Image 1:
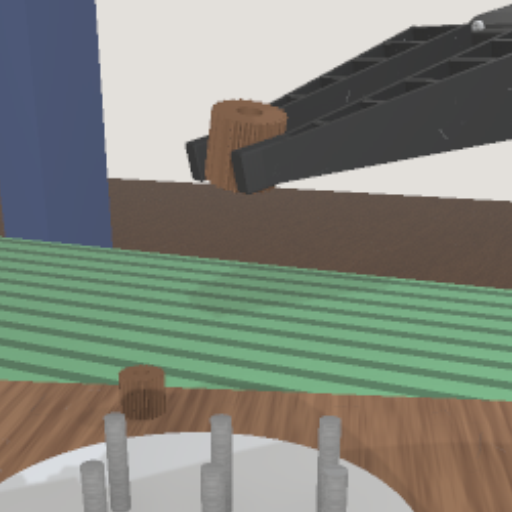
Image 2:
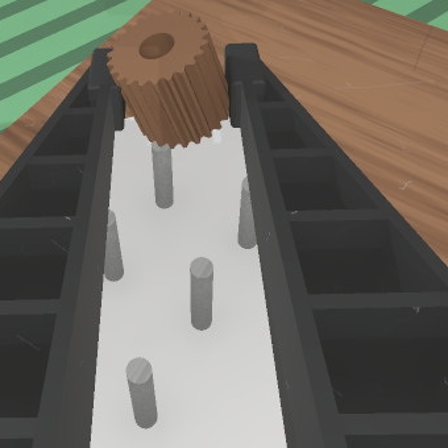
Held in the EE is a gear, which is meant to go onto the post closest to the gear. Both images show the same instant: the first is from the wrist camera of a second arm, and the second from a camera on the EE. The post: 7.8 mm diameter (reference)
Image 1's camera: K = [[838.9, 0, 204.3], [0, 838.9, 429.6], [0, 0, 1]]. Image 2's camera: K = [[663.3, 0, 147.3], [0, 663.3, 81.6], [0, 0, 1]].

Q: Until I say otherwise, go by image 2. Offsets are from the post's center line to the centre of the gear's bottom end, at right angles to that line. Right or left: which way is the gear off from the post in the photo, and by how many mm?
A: Left, 4.4 mm
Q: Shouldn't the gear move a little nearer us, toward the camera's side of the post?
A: No
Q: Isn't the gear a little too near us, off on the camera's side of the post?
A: Yes
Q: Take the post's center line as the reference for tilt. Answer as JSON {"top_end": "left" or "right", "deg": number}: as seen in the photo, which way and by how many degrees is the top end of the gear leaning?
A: {"top_end": "left", "deg": 16}
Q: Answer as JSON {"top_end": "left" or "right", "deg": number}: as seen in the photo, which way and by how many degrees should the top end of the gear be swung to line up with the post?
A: {"top_end": "right", "deg": 16}
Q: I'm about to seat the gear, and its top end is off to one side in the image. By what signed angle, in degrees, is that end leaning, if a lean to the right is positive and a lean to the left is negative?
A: -16°
